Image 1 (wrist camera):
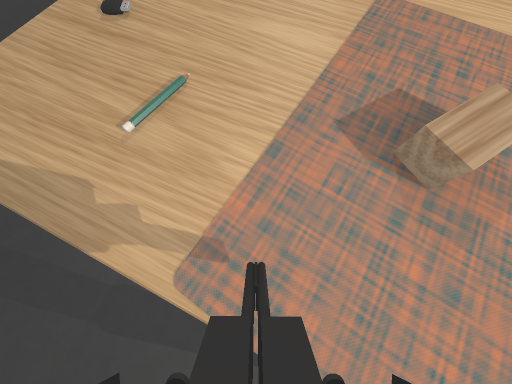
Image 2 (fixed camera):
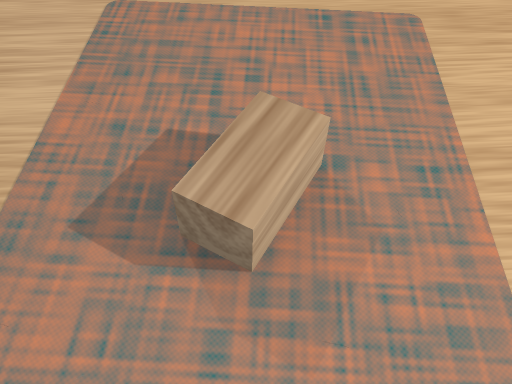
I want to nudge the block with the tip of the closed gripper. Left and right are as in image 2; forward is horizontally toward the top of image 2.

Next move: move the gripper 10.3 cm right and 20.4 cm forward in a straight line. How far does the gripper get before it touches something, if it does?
About 15.4 cm
